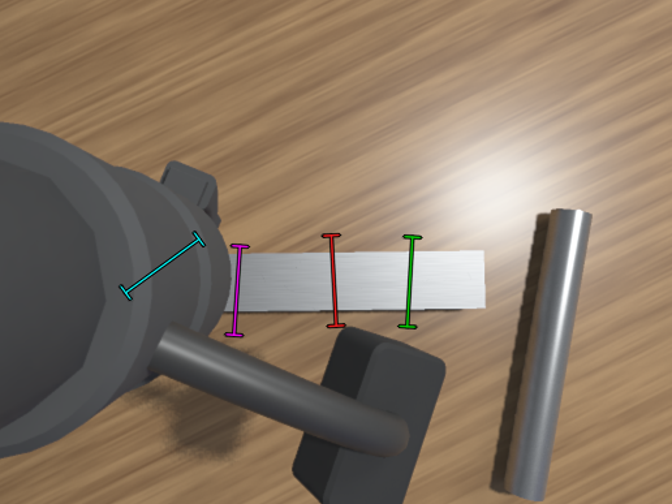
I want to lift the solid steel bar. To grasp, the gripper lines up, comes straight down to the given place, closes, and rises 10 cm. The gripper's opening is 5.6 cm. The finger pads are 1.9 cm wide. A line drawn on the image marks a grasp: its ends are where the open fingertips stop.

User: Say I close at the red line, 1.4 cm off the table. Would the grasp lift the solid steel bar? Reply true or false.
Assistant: true
